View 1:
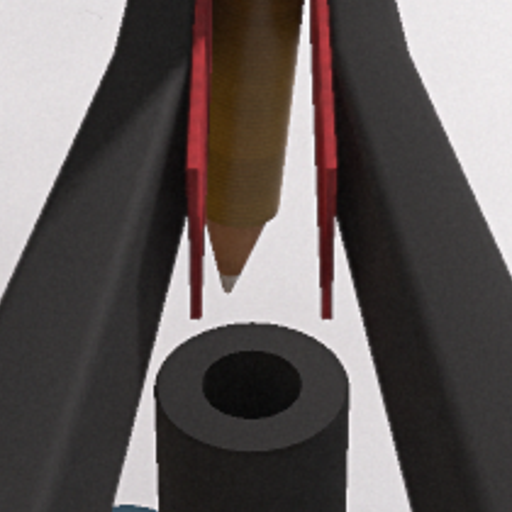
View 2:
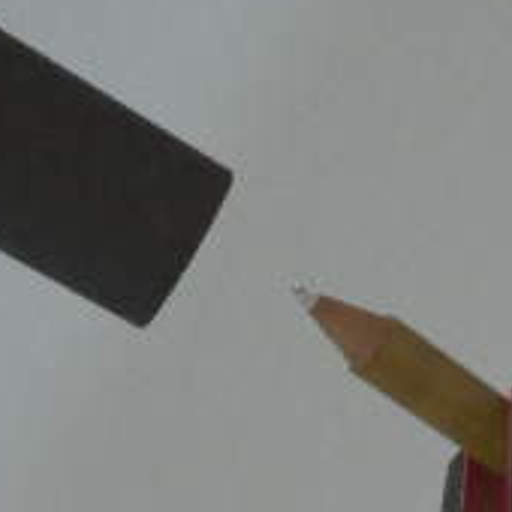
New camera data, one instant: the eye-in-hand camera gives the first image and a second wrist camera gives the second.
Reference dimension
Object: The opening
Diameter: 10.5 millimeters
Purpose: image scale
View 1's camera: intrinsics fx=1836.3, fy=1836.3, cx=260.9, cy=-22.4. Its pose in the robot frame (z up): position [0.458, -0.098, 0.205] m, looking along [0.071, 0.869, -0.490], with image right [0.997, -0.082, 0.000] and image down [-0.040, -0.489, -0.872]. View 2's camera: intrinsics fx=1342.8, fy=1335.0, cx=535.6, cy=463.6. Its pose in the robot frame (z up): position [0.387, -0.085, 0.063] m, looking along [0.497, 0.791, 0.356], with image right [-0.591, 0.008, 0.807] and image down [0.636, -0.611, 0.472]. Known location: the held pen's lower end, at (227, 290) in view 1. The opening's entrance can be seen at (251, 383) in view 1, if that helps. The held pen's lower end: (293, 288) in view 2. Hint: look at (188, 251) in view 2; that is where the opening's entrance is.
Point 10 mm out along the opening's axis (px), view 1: (251, 309)
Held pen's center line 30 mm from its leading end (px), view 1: (254, 38)
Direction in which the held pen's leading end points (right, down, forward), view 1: [-0.09, 0.87, 0.49]
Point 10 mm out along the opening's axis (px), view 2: (267, 297)
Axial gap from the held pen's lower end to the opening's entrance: 11.9 mm
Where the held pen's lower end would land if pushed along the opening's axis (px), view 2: (200, 232)
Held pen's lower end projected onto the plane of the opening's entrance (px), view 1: (228, 380)
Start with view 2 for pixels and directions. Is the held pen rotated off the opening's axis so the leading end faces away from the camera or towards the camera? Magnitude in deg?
Towards, 2 deg
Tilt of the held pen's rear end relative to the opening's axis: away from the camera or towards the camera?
Away
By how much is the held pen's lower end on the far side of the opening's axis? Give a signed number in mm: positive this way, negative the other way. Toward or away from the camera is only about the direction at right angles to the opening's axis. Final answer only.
-0.6
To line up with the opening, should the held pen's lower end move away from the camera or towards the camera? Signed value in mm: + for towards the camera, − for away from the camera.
-0.6
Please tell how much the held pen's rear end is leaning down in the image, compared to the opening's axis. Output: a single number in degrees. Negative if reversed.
+5
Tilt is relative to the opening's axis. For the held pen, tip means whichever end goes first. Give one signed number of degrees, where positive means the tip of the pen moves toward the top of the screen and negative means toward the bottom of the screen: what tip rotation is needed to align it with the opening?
-5
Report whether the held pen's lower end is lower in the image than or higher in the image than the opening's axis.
Higher
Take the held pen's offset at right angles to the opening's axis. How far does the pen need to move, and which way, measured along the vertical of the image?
2.5 mm toward the bottom
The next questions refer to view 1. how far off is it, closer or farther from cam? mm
farther, 0.6 mm
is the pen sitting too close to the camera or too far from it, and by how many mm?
too far from the camera, 0.6 mm
